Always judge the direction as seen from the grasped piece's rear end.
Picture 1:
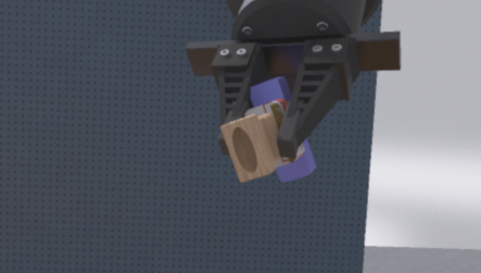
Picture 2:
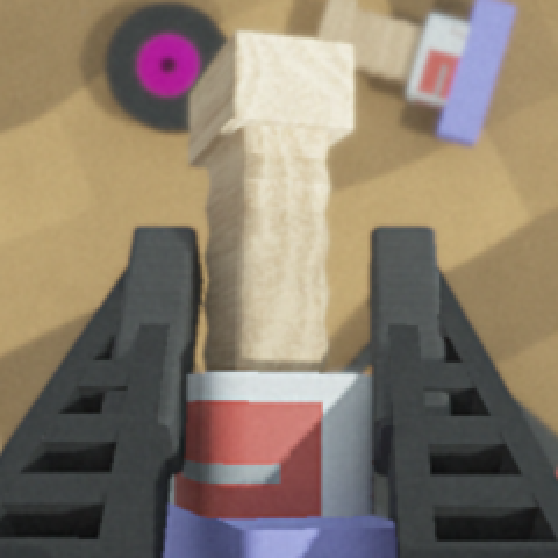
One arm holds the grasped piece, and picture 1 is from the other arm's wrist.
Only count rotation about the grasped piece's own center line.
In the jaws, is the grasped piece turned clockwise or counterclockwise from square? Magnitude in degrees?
19° clockwise
